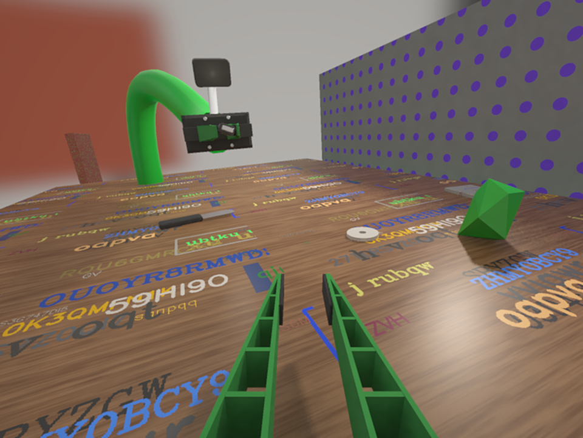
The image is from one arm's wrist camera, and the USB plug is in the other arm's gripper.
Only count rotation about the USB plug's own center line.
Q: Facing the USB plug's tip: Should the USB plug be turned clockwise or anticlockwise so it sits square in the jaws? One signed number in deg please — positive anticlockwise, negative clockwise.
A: 22
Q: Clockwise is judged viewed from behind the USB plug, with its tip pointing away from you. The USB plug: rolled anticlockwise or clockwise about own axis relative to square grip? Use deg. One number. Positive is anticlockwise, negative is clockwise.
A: 22
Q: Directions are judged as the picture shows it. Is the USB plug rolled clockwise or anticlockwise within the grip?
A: Clockwise
